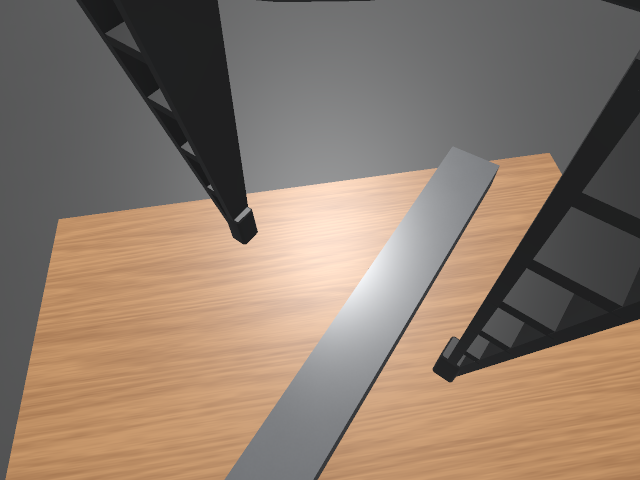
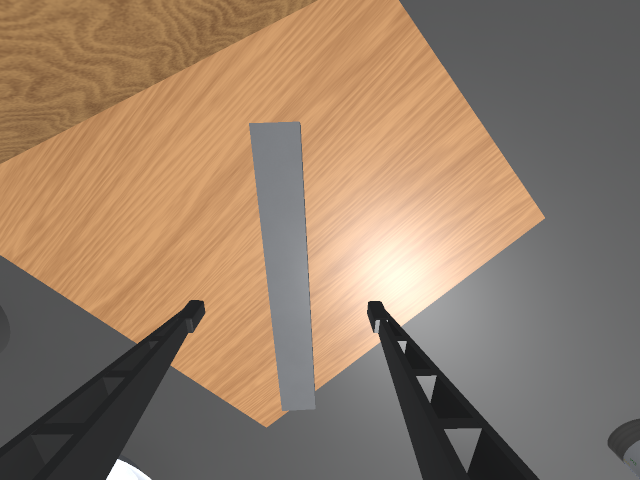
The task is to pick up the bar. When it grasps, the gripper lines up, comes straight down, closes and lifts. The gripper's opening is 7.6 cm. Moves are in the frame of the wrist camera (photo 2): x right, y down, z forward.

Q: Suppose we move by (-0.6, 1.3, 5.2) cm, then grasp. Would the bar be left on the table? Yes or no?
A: Yes

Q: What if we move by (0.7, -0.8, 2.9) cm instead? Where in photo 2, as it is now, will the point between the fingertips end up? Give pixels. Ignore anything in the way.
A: (305, 280)

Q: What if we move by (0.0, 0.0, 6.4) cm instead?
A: (298, 284)

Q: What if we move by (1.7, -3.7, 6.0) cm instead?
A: (322, 232)

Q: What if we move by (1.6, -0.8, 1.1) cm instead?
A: (320, 285)

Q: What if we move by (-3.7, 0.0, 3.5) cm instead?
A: (232, 292)

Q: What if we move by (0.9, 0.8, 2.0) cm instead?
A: (308, 311)

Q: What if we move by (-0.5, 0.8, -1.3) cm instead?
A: (271, 333)
